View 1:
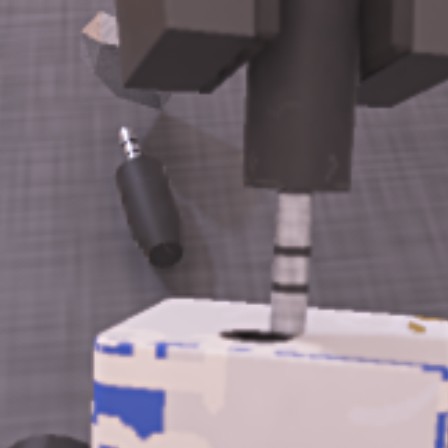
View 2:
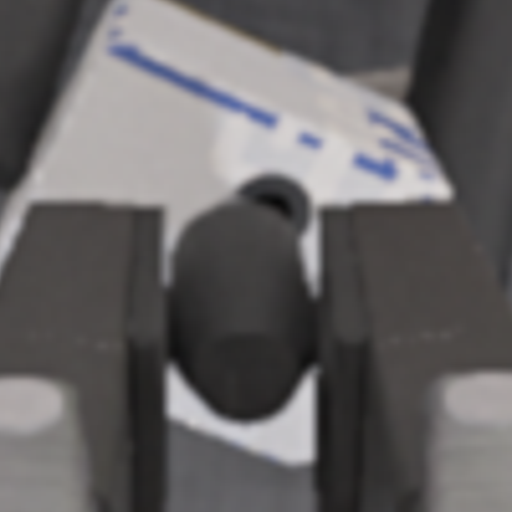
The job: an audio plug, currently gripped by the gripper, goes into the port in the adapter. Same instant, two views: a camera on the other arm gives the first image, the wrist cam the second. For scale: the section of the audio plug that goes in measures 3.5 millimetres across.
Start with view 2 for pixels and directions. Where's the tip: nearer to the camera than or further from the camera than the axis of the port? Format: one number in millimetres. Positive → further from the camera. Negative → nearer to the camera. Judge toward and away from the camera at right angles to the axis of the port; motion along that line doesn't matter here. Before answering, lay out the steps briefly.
View 2: tip at (233, 212), port at (270, 212)
View 1: tip at (287, 335), port at (255, 336)
Let g be the gap along the axis, d the offset away from view 2's camera, and s the offset to the right in view 2
s ≈ -3.1 mm
In view 2 it looks -0.5 mm out along the axis: 0.29 g + 0.96 d + 0.03 s = -0.5
In view 1 it looks 0.3 mm out along the axis: 0.98 g + 0.16 d - 0.07 s = 0.3
Solving: g = 0.2 mm, d = -0.5 mm
So: -0.5
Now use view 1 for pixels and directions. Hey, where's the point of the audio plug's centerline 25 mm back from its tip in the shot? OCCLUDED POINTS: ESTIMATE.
(302, 67)
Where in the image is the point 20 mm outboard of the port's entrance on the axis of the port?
(267, 122)
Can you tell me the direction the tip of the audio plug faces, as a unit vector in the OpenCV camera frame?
[-0.06, 0.98, 0.18]
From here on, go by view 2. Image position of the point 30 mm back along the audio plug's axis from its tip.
(243, 338)
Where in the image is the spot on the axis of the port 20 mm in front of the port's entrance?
(282, 289)
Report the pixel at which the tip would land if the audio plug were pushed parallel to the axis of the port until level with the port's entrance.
(233, 212)
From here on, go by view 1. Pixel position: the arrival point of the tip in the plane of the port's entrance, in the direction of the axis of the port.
(287, 336)
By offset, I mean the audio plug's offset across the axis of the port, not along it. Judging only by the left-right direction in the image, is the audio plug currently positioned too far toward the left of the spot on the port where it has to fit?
No
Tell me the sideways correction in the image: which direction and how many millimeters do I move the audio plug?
Left, 3.0 mm
